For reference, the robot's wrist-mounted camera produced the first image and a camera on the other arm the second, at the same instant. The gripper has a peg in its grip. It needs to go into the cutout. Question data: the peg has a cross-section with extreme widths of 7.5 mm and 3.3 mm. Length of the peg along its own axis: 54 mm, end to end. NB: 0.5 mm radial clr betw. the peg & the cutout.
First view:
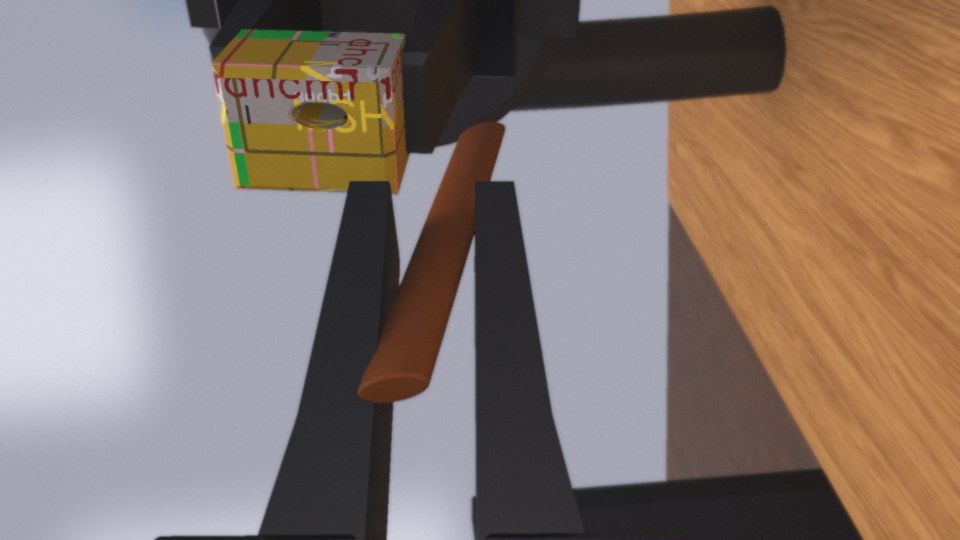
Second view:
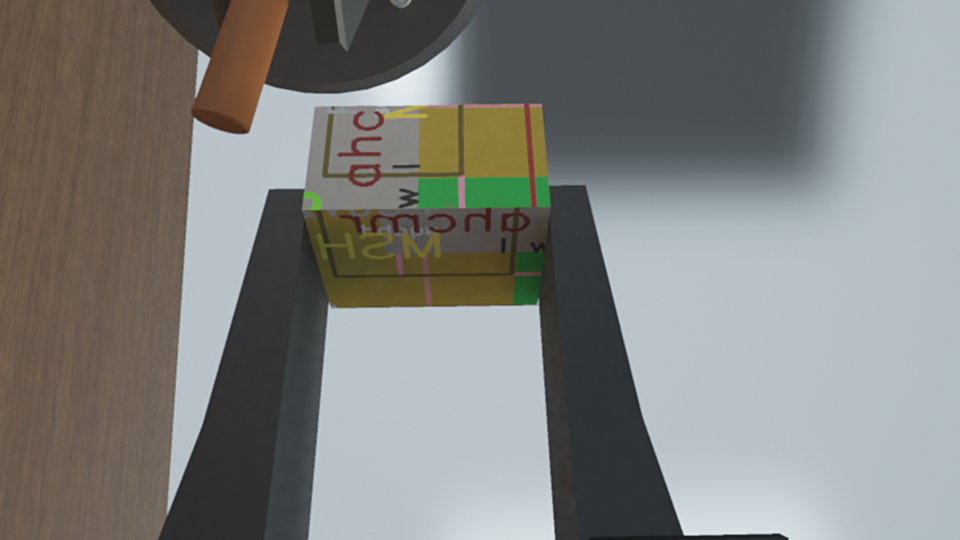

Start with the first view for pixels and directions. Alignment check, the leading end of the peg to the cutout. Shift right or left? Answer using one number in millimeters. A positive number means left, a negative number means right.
+23.2

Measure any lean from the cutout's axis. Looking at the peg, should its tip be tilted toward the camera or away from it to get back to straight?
away

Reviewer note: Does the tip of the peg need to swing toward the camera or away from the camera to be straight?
The tip needs to swing 2° away from the camera.

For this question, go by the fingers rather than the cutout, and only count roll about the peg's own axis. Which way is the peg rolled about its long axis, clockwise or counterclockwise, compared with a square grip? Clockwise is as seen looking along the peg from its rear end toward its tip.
Counterclockwise

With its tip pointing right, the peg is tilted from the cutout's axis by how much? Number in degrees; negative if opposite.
+5

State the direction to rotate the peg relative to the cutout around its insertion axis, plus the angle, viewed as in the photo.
clockwise, 24°

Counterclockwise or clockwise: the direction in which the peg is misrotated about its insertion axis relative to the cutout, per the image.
counterclockwise
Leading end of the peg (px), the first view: [482, 133]
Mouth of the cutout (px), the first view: [319, 117]
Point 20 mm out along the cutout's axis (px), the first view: [284, 182]
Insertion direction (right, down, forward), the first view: [0.06, -0.57, 0.82]
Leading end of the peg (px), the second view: [220, 123]
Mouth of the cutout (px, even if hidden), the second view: [412, 137]
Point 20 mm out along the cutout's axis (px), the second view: [415, 29]
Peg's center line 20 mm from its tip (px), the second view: [254, 18]
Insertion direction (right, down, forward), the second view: [0.02, 0.84, -0.54]
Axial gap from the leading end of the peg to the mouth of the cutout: 3.1 mm
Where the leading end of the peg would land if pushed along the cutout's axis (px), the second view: [216, 141]
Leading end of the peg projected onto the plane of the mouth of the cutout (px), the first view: [483, 124]

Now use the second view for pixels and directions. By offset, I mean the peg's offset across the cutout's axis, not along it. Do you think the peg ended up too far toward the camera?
No

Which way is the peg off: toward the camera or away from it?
Away from the camera, 6.1 mm.
